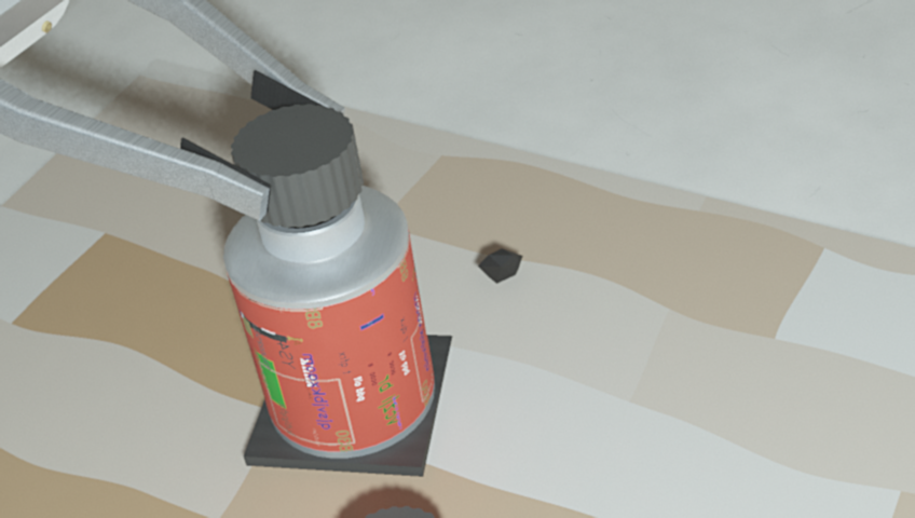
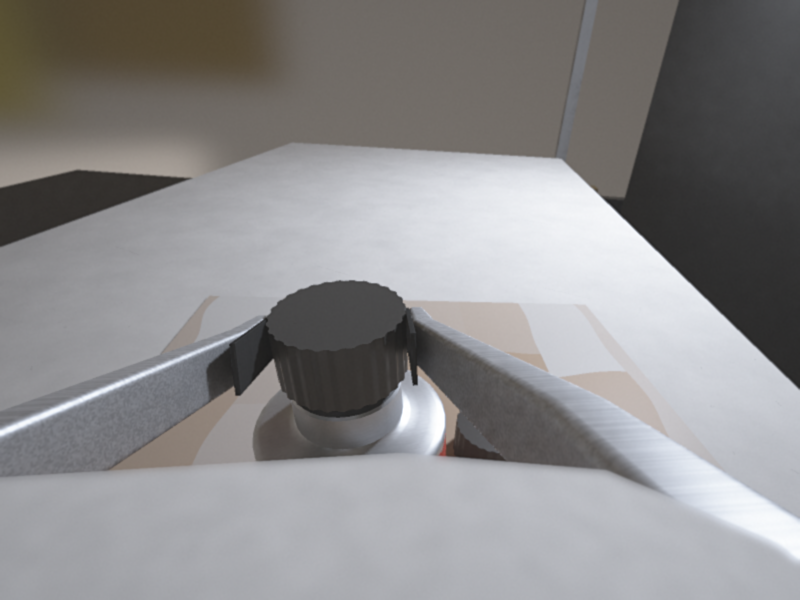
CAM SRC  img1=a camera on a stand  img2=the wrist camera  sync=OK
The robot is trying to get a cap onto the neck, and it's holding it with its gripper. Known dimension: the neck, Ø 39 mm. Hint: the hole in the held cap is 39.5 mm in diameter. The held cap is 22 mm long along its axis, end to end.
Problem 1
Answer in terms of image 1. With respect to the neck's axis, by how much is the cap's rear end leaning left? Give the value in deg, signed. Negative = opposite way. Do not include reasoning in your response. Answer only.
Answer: -0.1
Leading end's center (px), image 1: (303, 189)
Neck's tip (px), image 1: (306, 200)
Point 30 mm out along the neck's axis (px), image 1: (291, 134)
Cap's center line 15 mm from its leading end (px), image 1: (296, 156)
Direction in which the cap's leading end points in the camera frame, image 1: [0.11, 0.76, 0.65]
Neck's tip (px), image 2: (345, 379)
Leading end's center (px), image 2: (344, 366)
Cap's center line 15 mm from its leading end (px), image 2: (339, 330)
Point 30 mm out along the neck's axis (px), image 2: (336, 304)
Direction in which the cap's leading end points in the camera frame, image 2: [0.04, 0.87, 0.49]
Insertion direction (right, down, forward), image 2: [0.04, 0.87, 0.48]
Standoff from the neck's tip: 5.4 mm
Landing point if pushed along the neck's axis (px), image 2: (345, 379)
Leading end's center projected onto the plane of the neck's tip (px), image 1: (306, 200)
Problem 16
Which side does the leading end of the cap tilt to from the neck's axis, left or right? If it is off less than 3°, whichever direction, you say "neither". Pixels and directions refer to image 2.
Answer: neither
